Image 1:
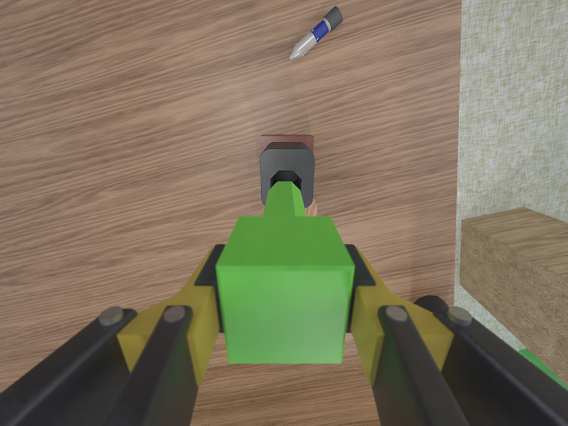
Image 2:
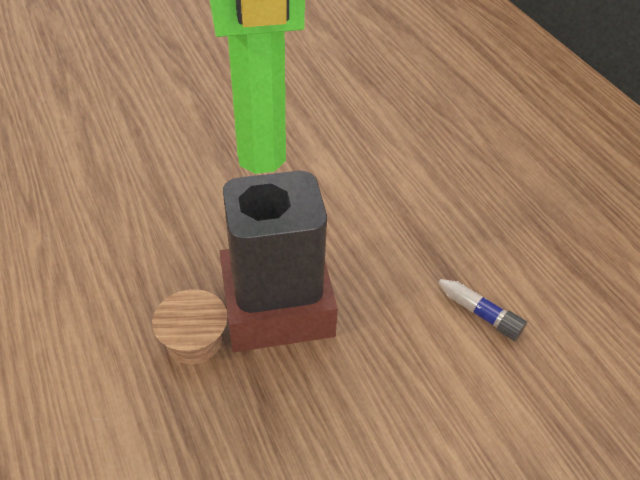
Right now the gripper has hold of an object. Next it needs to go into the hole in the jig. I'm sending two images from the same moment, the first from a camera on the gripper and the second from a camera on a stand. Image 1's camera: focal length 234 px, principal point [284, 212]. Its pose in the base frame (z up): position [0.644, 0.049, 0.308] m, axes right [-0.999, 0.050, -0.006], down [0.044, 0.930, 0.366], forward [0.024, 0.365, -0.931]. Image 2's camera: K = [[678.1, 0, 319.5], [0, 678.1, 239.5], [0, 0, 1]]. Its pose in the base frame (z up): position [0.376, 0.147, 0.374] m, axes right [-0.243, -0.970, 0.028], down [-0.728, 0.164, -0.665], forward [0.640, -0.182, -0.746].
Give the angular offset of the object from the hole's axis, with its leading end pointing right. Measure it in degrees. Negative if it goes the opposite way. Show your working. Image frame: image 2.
Leading end at [261, 157]
50 mm back along its center line: [257, 78]
If it were straight, that would be at [257, 77]
The difference has a component of 0.1 px right
At about 2.1 px/mm, that's 0.1 / 2.1 = 0.0 mm
Its back end leans asin(0.0 / 50) = 0° that way
Answer: 0
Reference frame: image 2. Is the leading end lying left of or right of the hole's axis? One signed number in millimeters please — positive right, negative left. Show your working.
Leading end at [261, 157], hole at [264, 201]
Gap along the axis ≈ 32.6 mm
Pushed straight in, it lands at [263, 200]
Its miss has a component of 0.8 px left
Scale that way ≈ 1.77 px/mm
Offset = 0.8 / 1.77 = 0.5 mm
Answer: -0.5
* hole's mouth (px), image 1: [285, 185]
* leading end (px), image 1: [284, 196]
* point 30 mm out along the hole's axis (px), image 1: [285, 195]
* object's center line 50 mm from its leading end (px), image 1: [284, 222]
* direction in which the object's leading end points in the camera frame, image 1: [0.00, -0.37, 0.93]
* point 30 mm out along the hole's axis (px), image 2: [262, 162]
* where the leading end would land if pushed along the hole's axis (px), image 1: [284, 186]
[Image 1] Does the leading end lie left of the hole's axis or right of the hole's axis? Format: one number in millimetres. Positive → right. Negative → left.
-1.1
